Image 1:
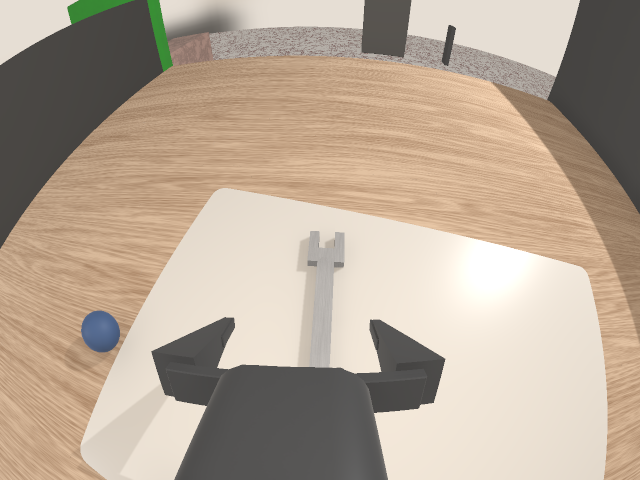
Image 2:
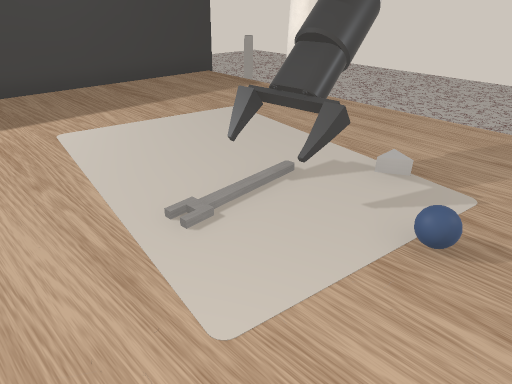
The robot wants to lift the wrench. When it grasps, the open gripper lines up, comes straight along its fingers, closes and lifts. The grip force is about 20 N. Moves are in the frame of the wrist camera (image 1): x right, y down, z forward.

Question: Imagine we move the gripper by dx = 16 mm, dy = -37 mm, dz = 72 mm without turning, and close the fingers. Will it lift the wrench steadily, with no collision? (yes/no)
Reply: yes

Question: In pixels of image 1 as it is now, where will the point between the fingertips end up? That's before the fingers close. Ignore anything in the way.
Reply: (326, 252)

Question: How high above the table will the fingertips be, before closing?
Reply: 8 mm

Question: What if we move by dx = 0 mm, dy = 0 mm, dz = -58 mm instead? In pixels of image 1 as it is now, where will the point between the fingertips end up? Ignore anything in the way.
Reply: (291, 367)

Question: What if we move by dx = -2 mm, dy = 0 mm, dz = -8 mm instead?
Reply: (295, 328)
